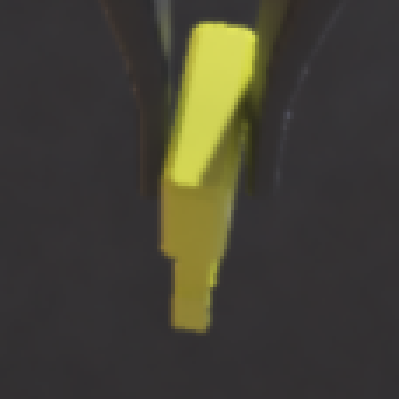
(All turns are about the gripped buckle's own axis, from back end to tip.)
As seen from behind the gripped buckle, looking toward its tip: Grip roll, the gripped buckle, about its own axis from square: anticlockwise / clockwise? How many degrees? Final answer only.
clockwise, 9 deg
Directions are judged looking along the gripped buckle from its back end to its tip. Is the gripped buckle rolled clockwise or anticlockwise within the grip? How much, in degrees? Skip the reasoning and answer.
clockwise, 9 deg
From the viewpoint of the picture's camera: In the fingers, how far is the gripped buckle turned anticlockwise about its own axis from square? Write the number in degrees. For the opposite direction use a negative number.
-9
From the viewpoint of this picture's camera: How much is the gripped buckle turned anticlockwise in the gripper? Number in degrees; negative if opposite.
-9
